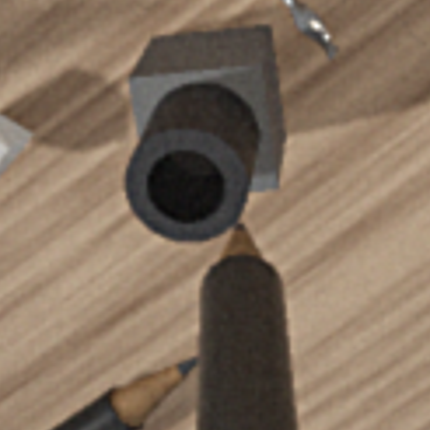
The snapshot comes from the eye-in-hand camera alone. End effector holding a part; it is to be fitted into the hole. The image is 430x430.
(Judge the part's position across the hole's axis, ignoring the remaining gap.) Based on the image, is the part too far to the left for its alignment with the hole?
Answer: No
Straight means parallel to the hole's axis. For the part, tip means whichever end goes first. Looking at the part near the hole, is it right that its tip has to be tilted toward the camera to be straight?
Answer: Yes
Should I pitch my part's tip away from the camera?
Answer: No.
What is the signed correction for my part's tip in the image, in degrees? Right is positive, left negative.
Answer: 6°
